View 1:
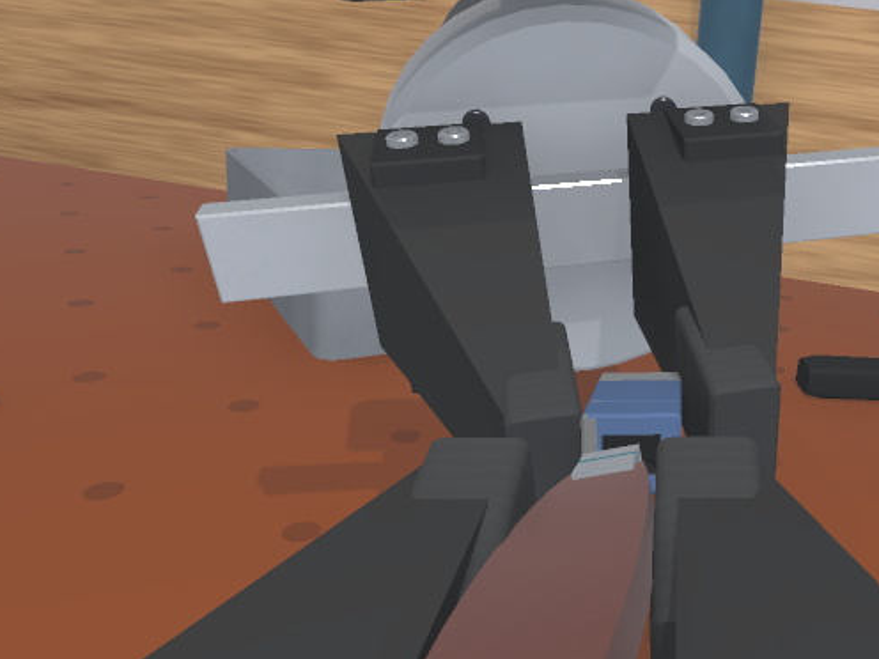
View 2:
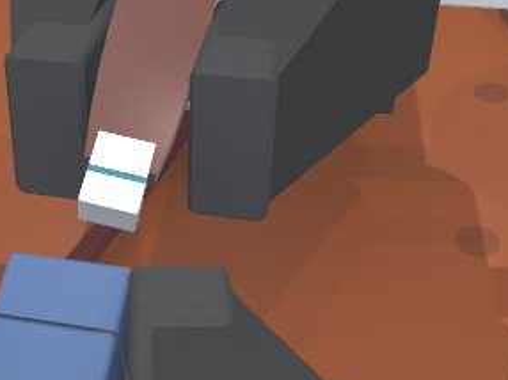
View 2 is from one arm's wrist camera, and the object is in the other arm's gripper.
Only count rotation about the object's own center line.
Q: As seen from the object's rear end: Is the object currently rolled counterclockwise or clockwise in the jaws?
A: Counterclockwise
